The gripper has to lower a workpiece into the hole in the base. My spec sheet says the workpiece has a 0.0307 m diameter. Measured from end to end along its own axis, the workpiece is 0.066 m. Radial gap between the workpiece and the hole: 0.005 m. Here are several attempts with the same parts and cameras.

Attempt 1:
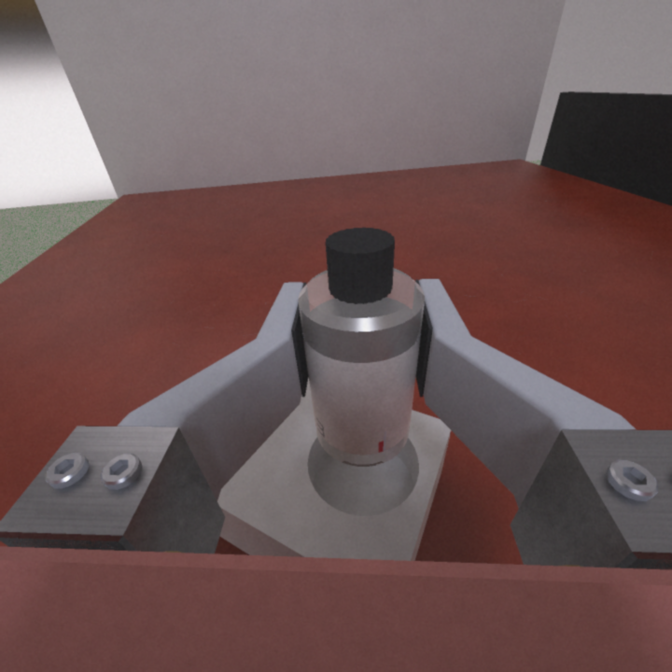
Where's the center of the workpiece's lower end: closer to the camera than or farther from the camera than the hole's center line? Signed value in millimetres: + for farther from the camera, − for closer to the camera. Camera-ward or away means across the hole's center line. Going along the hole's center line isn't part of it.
0
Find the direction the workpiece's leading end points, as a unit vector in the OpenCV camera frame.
[0.05, 0.80, 0.60]

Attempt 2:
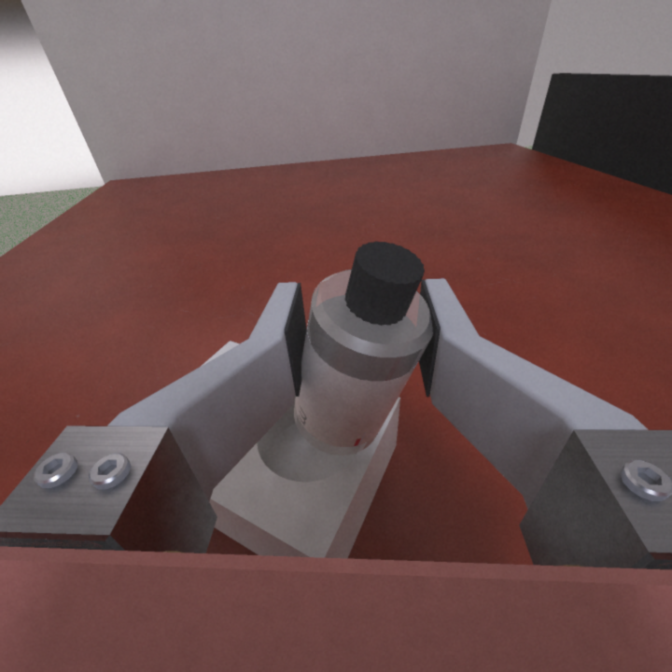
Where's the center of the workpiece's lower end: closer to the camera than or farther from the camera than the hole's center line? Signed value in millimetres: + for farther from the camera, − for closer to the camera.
-4
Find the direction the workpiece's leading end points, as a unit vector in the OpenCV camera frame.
[-0.17, 0.67, 0.72]

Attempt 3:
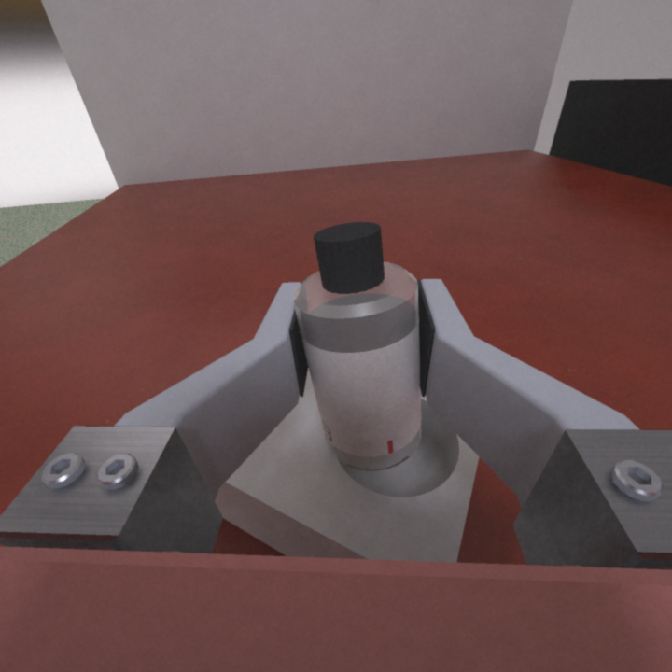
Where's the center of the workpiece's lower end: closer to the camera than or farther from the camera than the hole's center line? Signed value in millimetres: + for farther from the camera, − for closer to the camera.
-1
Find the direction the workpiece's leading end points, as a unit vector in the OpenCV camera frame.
[0.15, 0.85, 0.51]

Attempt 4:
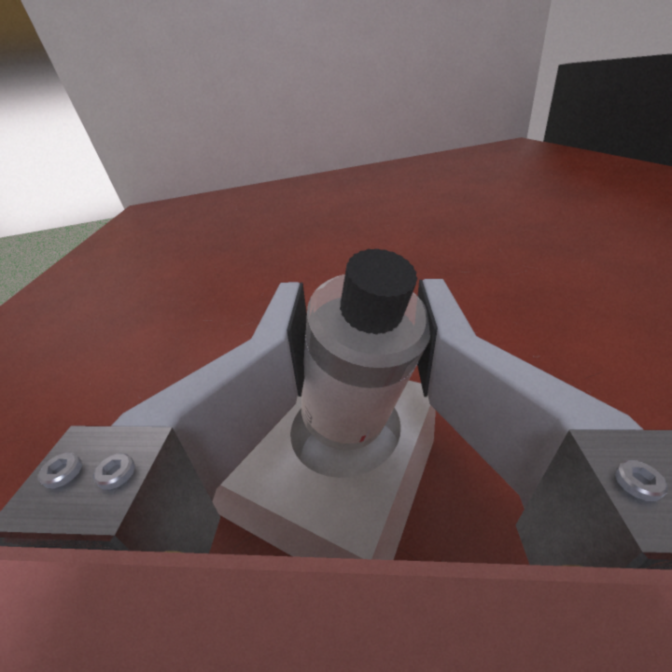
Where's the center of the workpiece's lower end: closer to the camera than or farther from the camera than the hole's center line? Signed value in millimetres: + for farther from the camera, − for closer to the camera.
+2
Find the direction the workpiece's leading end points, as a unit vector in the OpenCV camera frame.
[-0.11, 0.62, 0.78]

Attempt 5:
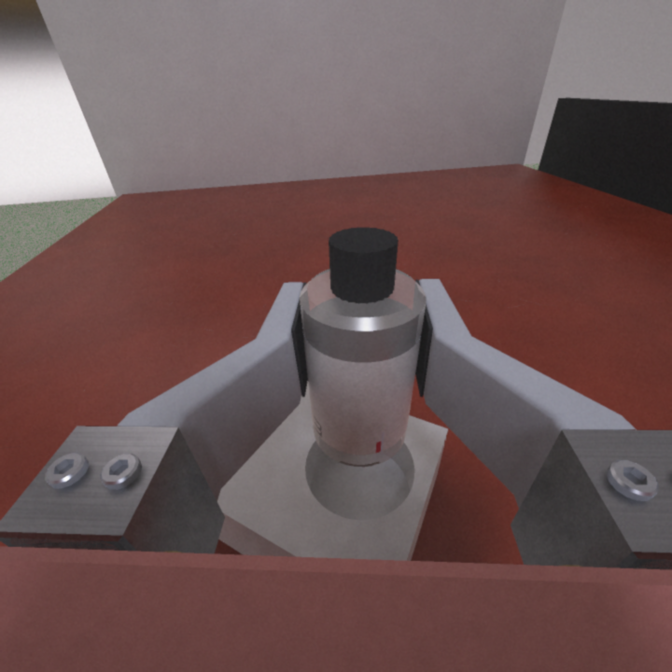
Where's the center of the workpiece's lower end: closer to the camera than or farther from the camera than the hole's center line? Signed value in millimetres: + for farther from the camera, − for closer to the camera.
0
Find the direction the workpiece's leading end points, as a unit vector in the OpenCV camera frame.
[0.03, 0.80, 0.60]

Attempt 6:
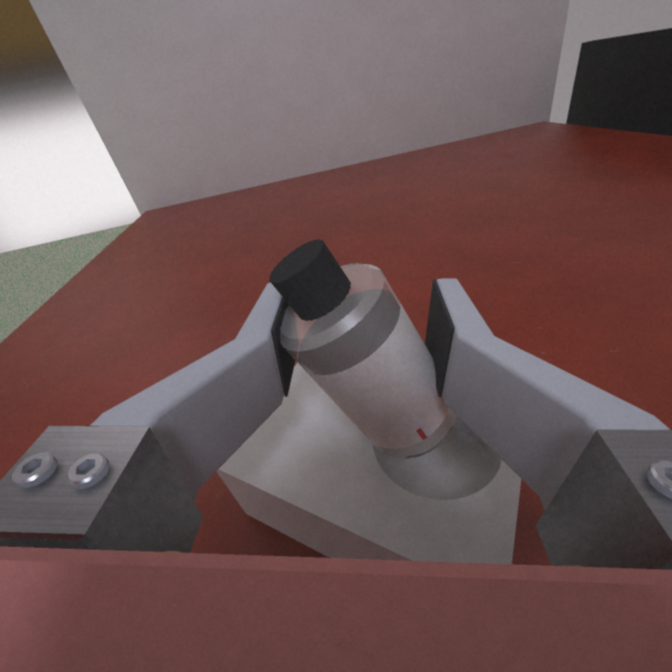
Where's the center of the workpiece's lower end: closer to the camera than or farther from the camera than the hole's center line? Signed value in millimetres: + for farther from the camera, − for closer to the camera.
+3
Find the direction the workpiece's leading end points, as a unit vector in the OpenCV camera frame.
[0.52, 0.67, 0.52]
